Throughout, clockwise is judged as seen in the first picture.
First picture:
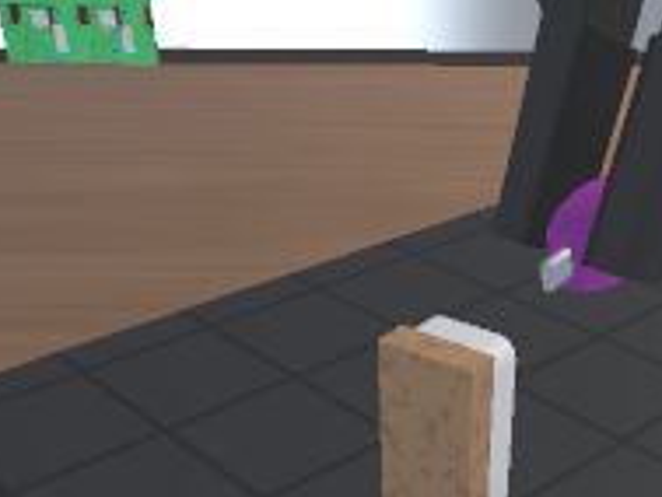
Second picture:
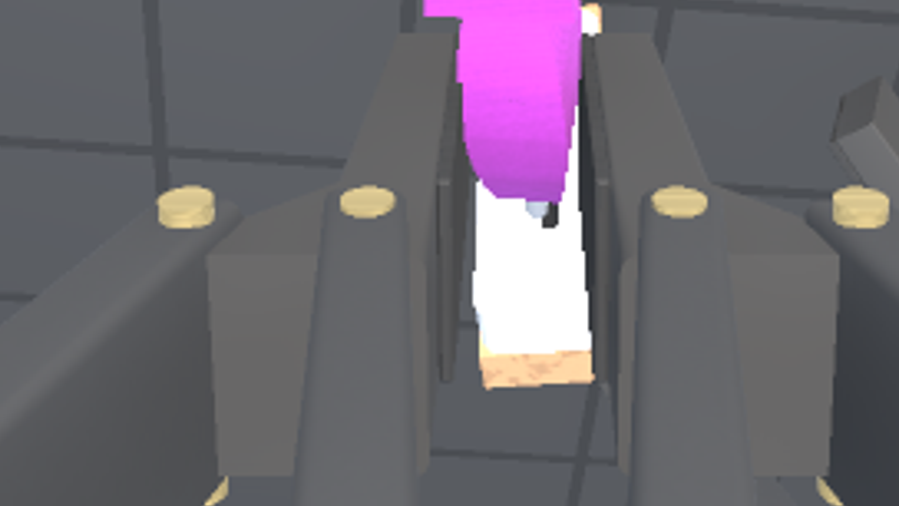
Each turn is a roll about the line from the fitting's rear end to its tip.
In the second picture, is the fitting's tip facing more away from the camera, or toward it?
Away
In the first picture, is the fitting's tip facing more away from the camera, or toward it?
Toward
